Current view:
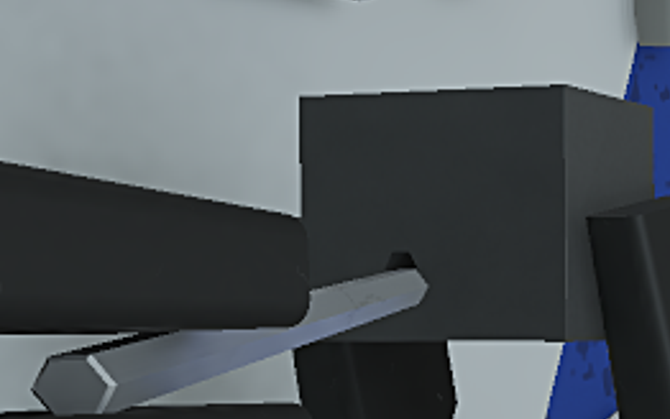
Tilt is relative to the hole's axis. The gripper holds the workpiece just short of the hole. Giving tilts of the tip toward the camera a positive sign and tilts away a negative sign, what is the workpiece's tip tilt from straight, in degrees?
-29°
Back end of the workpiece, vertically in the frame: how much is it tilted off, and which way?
5°, down
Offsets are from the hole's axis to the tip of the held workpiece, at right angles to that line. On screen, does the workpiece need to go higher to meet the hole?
Yes
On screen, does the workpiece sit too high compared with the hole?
No
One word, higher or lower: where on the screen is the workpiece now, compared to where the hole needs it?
lower
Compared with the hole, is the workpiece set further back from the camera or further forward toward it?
Further forward
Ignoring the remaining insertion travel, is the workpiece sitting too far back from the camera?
No.
